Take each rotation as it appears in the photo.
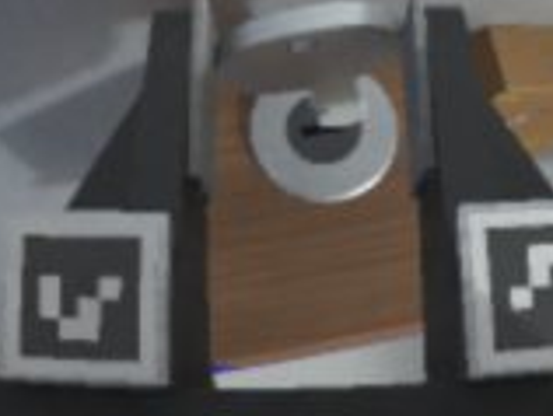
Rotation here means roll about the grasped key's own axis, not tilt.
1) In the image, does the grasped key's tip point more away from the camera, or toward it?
away

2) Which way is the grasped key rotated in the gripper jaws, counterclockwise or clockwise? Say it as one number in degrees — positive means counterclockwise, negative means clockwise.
9.1
